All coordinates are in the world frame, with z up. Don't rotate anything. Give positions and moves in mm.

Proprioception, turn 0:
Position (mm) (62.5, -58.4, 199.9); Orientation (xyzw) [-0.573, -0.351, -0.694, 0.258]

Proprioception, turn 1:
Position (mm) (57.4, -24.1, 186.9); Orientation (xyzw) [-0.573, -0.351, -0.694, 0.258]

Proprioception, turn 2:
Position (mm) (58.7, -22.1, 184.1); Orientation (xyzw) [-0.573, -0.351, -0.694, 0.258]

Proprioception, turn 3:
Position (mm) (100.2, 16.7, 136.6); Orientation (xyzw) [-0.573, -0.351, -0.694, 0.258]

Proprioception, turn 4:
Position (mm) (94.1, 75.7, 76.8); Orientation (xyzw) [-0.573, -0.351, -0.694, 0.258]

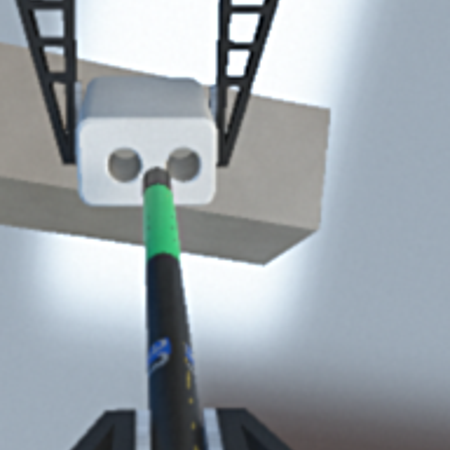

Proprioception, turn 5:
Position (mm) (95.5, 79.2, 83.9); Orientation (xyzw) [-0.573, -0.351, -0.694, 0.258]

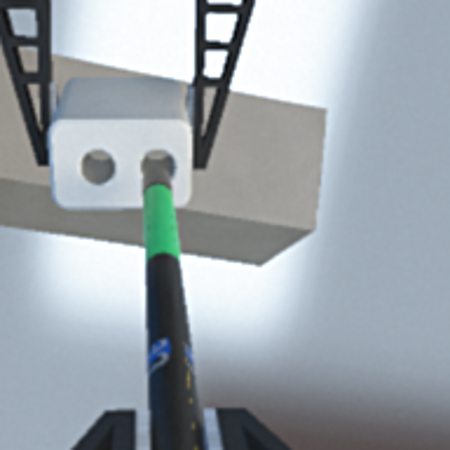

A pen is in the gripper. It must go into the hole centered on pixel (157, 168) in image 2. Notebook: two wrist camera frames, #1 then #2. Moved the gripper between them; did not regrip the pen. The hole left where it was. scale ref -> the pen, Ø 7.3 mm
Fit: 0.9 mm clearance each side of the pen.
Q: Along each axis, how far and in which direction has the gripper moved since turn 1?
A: (38.1, 103.3, -103.0)
